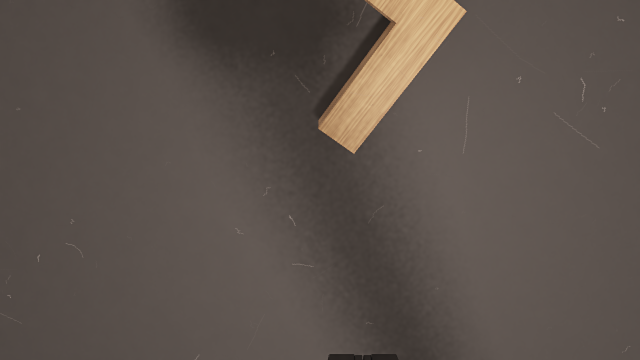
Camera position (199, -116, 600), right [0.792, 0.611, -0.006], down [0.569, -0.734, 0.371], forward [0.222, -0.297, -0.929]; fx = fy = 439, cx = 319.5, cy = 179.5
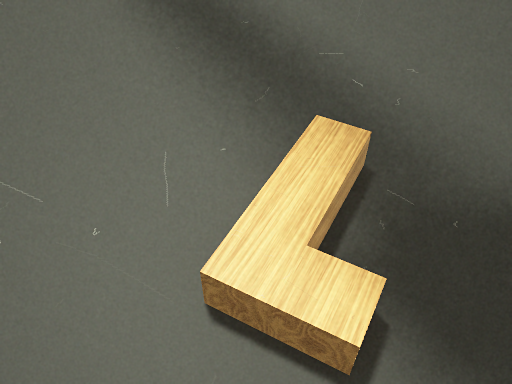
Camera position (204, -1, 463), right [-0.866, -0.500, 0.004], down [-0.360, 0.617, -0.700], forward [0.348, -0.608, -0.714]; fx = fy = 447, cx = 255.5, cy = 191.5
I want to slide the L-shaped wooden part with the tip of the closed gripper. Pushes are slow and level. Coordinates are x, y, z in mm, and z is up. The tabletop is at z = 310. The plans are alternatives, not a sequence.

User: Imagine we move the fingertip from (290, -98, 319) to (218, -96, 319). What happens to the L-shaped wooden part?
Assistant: It slides, and turns counterclockwise by about 50° (seen from above).

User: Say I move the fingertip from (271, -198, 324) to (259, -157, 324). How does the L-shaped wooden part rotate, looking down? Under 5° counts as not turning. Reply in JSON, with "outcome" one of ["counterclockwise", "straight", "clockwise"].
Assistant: {"outcome": "straight"}

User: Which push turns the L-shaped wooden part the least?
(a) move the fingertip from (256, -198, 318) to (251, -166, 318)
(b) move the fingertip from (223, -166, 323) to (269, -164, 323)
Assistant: (a)

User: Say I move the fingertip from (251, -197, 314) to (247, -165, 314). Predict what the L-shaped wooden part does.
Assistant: It slides along with almost no turn.
